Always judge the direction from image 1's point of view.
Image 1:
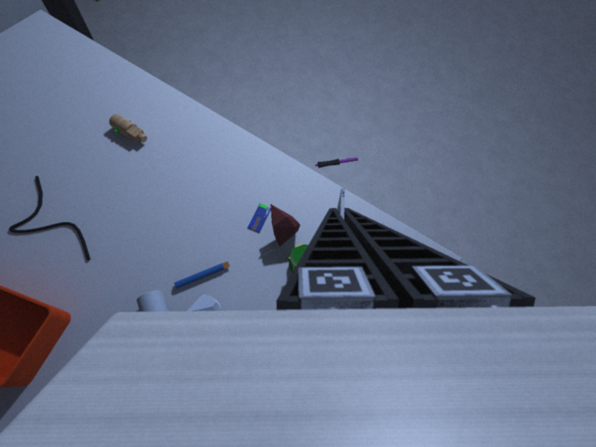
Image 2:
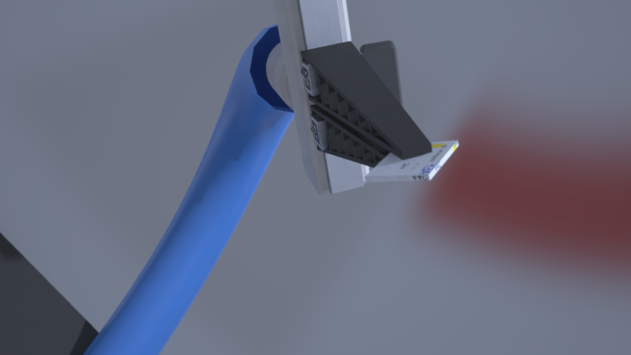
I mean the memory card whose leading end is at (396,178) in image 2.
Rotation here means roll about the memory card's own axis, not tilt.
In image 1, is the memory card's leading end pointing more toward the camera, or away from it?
Away
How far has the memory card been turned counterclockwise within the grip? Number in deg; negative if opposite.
-6.0
